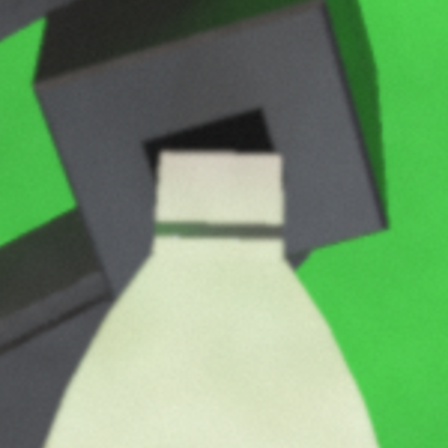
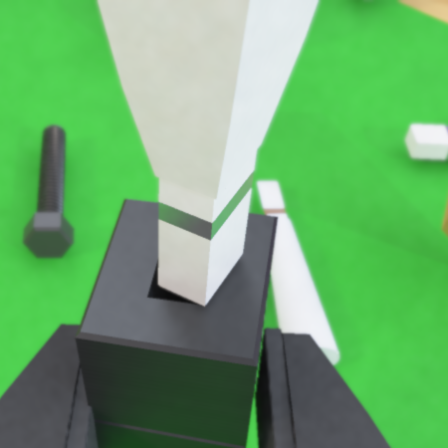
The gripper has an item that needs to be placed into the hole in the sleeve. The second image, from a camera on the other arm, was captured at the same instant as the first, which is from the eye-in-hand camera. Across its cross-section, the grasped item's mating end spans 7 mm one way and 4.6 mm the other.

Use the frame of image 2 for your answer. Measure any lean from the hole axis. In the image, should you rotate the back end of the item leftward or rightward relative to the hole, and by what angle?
Leftward, 2°
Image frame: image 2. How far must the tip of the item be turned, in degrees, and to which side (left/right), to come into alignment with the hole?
2 degrees, right
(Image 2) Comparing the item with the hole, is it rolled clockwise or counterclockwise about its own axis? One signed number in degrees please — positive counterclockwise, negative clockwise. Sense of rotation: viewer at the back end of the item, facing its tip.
-19
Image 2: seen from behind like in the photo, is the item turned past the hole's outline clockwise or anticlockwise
clockwise
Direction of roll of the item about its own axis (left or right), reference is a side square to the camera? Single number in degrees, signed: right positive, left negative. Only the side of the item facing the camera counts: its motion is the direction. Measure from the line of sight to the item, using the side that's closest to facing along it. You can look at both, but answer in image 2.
-25
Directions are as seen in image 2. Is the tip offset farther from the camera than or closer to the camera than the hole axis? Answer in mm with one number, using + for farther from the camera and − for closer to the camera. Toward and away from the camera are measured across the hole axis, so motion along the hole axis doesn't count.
-0.3
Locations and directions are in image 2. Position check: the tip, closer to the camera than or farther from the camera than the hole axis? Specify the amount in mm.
0.3 mm closer
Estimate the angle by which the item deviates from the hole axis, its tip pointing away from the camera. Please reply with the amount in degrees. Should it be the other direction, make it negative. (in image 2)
0
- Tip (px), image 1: (219, 187)
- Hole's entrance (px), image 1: (213, 161)
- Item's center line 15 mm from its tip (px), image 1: (215, 323)
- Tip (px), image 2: (200, 271)
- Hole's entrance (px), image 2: (183, 270)
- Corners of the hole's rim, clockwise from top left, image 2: (164, 237), (217, 244), (204, 305), (146, 297)
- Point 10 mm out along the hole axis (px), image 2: (183, 184)
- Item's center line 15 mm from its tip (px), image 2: (211, 132)
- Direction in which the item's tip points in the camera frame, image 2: [0.03, 0.65, 0.76]
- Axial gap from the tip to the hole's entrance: 0.2 mm
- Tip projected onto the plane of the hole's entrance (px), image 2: (200, 273)
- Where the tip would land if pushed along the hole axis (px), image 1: (219, 185)
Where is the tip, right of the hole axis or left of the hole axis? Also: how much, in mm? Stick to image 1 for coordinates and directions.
0.5 mm right
